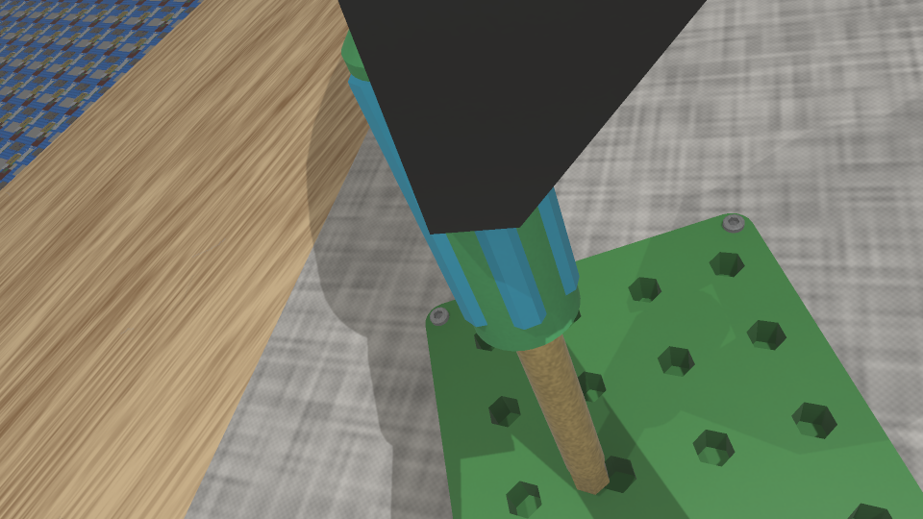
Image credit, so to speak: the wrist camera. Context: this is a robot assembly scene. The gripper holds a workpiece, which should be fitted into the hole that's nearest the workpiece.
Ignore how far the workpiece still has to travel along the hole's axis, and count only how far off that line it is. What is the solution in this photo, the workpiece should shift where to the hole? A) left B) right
B
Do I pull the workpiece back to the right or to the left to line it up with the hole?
right
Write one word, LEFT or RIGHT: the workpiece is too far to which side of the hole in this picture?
LEFT
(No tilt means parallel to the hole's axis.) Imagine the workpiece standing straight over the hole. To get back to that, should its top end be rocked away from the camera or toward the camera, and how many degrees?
Toward the camera, 7 degrees.
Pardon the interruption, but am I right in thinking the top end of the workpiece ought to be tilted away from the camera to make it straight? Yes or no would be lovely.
No
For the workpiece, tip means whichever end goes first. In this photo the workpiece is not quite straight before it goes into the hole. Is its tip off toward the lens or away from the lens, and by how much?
Toward the lens, 7°
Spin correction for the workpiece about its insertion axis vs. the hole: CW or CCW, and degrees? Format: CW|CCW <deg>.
CCW 3
